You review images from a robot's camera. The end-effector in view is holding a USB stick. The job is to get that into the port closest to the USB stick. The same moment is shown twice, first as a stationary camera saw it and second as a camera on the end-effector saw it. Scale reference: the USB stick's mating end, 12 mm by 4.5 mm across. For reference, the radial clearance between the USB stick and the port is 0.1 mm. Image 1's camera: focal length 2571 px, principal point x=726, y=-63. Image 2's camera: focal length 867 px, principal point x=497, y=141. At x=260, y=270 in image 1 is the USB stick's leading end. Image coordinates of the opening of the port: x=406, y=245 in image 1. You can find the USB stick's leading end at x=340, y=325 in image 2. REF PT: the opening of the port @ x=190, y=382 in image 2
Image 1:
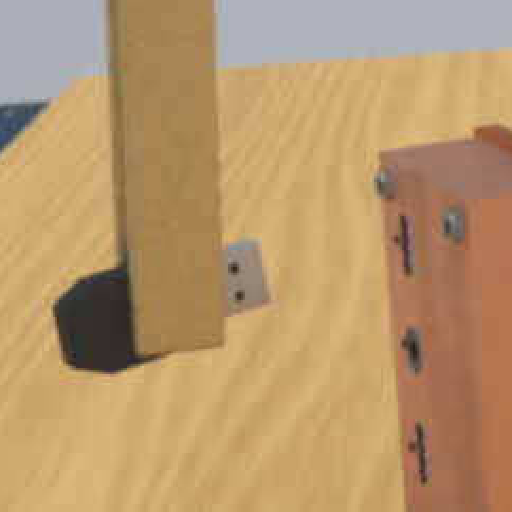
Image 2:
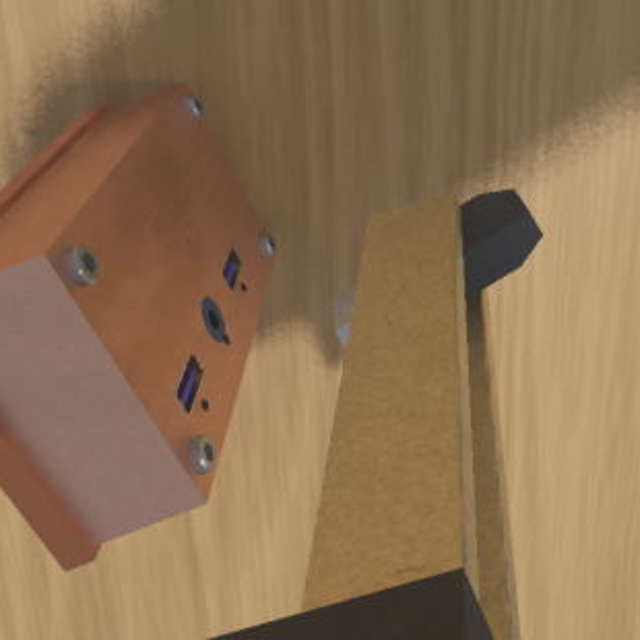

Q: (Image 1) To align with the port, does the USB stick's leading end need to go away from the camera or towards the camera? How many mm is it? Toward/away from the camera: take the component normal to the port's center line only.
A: 0.1 mm away

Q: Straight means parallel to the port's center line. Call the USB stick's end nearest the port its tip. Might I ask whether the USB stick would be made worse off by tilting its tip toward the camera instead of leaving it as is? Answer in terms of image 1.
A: No

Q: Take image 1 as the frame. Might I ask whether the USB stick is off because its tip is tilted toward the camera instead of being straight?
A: No

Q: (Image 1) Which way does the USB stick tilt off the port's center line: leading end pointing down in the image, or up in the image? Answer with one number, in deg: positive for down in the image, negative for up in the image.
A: -9

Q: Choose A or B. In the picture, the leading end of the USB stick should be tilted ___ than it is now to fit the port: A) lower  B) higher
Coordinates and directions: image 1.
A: A
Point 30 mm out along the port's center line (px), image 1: x=250, y=272
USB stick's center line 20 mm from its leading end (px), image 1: x=159, y=305
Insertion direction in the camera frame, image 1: [0.90, -0.11, 0.42]
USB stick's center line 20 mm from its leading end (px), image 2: x=439, y=265
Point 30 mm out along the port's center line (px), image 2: x=350, y=321
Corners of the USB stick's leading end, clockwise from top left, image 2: x=331, y=299, x=345, y=318, x=348, y=352, x=334, y=333
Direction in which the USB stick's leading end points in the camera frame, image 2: [-0.86, 0.51, -0.04]
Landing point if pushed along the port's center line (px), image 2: x=189, y=382
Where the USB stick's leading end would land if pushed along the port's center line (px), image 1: x=406, y=245
